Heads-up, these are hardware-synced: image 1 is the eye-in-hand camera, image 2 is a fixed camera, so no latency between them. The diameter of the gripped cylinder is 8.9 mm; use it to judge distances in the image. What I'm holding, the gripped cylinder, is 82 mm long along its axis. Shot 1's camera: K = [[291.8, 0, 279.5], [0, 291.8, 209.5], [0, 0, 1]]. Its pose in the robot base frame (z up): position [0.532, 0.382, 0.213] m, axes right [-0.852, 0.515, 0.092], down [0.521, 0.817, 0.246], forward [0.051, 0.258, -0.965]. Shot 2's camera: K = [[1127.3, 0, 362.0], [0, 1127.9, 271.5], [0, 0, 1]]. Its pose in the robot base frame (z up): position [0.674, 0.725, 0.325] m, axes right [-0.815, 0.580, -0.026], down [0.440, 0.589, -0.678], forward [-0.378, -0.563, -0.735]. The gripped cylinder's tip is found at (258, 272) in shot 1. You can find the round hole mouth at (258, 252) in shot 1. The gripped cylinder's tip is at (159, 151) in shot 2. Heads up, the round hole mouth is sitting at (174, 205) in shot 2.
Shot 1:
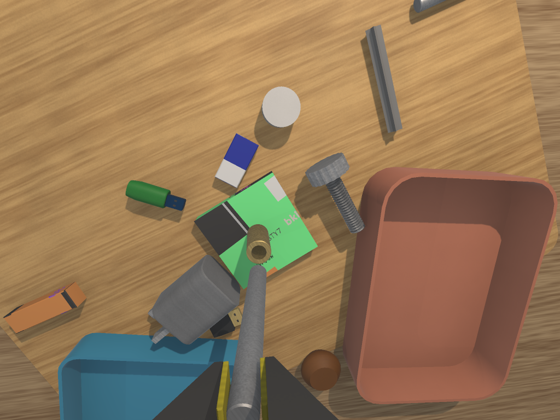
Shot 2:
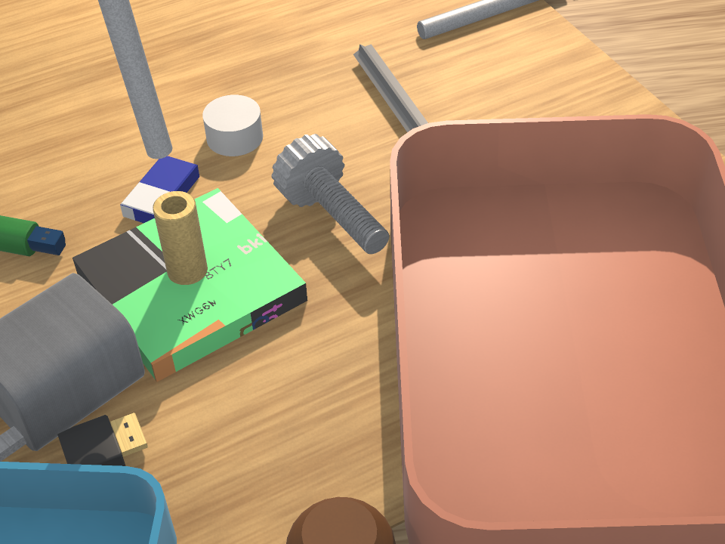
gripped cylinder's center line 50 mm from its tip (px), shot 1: (251, 336)
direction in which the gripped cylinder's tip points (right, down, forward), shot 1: [-0.02, -0.26, 0.97]
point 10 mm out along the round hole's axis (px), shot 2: (169, 184)
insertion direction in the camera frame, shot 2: [0.03, 0.68, 0.74]
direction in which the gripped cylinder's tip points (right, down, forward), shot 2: [0.09, 0.66, 0.74]
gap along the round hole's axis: 26.1 mm
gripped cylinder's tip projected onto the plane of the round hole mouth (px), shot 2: (171, 205)
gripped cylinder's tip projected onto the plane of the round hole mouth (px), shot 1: (257, 253)
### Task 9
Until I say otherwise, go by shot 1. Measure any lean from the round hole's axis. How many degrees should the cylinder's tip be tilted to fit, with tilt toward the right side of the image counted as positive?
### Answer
-4°
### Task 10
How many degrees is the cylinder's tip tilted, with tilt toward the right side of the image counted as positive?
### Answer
4°
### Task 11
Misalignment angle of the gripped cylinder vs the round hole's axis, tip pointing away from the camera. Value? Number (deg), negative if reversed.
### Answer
-1
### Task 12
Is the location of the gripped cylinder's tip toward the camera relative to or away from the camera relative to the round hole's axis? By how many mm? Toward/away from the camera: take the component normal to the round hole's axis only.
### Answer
away, 0.4 mm
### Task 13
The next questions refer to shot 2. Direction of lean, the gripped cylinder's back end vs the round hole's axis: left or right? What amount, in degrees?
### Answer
left, 4°
